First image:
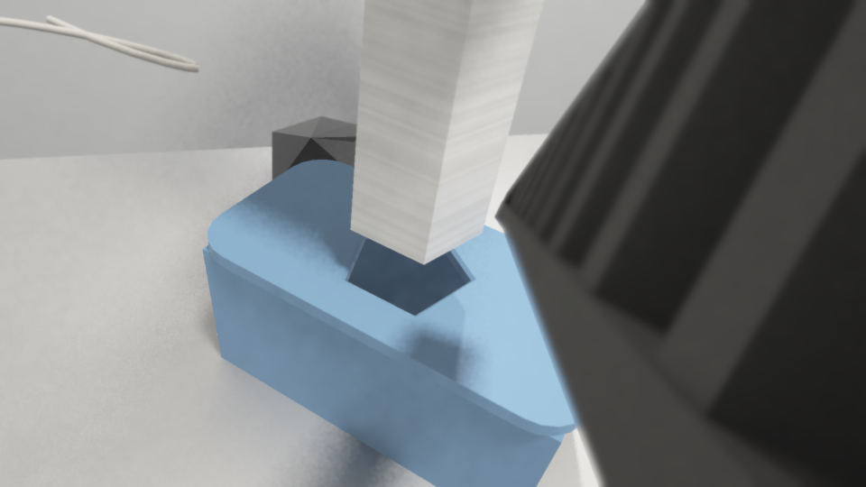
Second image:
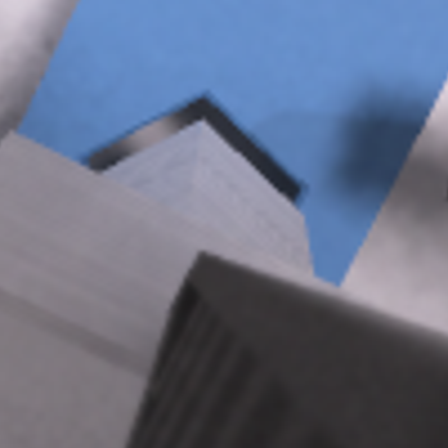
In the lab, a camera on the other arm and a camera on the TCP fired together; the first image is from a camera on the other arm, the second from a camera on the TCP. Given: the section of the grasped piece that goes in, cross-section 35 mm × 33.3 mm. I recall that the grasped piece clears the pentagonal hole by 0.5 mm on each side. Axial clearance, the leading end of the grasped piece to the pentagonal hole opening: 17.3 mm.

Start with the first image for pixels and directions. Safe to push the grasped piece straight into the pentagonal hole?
Yes. It's lined up and straight, so push it straight in.
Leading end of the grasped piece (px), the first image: (415, 217)
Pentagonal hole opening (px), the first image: (408, 263)
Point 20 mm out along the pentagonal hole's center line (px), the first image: (416, 209)
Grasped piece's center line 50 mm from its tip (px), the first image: (444, 32)
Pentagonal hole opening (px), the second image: (189, 209)
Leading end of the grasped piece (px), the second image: (186, 235)
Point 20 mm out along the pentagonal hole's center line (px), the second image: (184, 240)
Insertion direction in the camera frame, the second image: [0.05, -0.14, 0.99]
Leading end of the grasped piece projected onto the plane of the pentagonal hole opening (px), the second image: (189, 208)
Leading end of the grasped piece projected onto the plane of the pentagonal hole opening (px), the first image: (408, 264)
